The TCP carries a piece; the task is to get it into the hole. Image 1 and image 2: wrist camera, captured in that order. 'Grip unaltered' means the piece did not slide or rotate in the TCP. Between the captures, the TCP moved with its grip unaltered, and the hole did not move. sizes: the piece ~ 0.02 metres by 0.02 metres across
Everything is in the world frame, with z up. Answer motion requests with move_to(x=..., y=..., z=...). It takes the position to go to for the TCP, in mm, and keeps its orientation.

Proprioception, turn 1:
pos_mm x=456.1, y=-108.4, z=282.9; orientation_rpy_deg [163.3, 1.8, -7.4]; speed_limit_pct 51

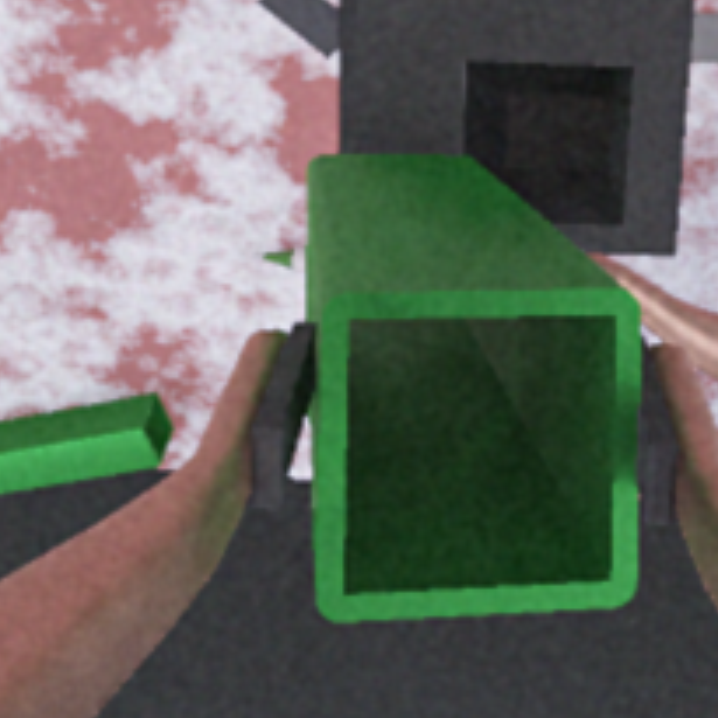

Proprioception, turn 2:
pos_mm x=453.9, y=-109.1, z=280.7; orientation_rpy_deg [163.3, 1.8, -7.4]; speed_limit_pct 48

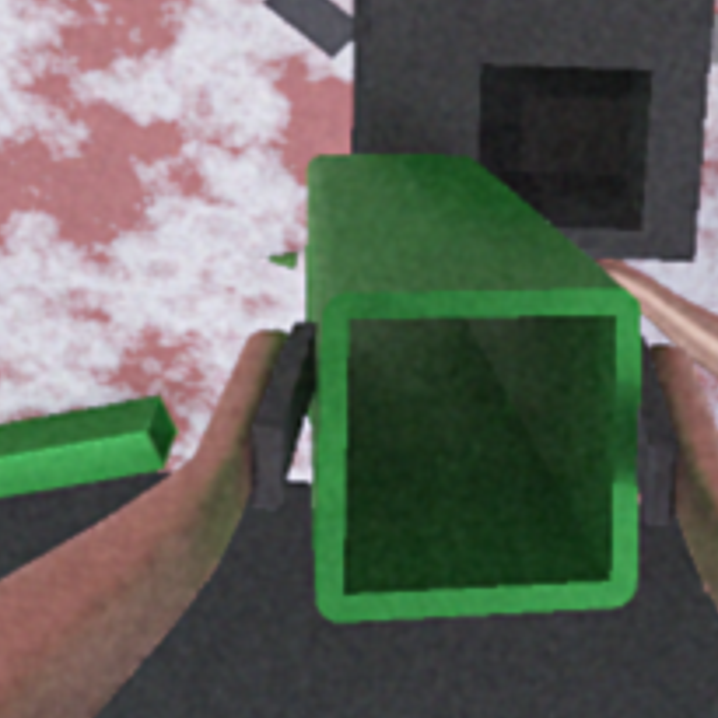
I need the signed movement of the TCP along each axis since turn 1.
x=-2.2, y=-0.7, z=-2.2
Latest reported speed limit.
48%
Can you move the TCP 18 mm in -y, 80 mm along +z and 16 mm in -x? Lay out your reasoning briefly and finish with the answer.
Now at x=453.9, y=-109.1, z=280.7
Move by x=-16.0, y=-18.0, z=80.0
x: 453.9 - 16.0 = 437.9
y: -109.1 - 18.0 = -127.1
z: 280.7 + 80.0 = 360.7
So: move_to(x=437.9, y=-127.1, z=360.7)
